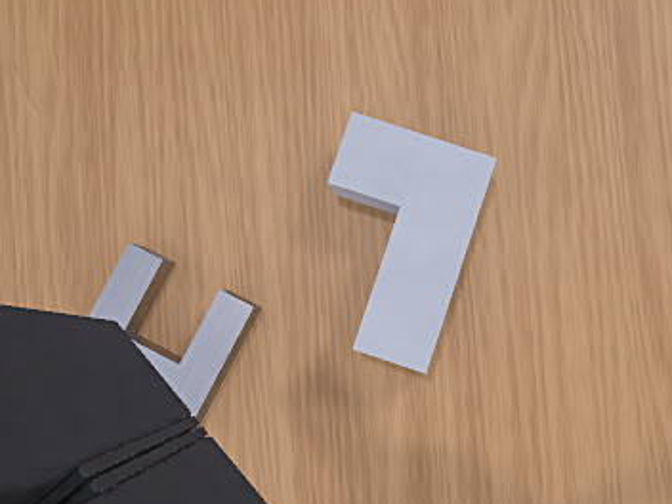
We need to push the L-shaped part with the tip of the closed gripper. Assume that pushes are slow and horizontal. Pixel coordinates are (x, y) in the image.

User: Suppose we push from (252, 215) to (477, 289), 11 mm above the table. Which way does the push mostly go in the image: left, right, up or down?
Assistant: right

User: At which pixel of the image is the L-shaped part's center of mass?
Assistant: (413, 233)

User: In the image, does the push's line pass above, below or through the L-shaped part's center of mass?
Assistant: Below it

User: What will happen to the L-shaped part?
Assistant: It slides, and turns counterclockwise by about 50° (seen from above).
